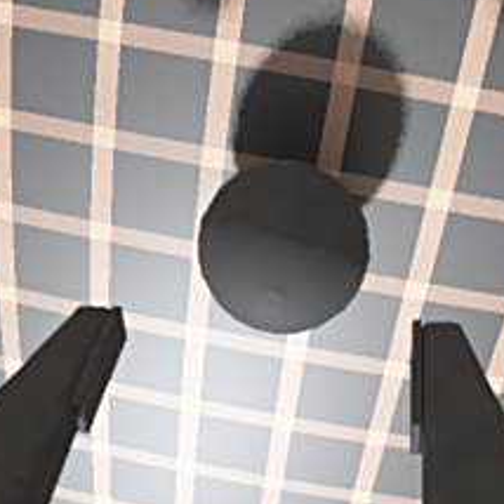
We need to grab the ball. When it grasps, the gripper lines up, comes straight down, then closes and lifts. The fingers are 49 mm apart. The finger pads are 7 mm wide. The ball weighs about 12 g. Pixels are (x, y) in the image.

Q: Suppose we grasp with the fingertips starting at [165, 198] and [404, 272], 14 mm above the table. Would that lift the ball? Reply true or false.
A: true
